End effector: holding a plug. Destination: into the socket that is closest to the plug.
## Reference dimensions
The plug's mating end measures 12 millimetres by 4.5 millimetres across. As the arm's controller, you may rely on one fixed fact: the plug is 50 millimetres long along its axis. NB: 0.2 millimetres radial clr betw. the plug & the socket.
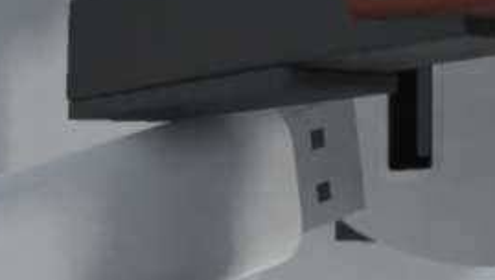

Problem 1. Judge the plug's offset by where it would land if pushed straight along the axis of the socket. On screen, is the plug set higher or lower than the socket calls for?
lower
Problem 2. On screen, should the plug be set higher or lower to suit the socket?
higher
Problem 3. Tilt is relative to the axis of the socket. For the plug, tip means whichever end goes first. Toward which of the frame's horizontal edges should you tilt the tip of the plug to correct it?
Toward the bottom edge
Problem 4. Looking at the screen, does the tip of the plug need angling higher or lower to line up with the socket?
Lower
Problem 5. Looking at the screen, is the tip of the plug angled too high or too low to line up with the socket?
Too high
